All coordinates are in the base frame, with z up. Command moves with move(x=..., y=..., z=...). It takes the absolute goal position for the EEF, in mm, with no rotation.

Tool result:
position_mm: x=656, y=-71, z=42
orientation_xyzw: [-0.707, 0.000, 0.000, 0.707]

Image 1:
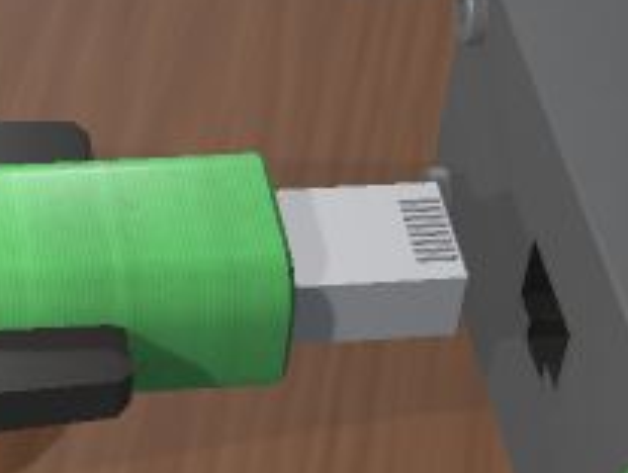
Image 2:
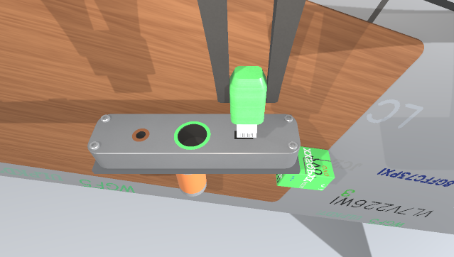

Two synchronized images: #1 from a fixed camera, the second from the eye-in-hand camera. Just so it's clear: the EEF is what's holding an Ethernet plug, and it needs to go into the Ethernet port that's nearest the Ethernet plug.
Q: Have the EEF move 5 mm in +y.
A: move(x=656, y=-66, z=42)
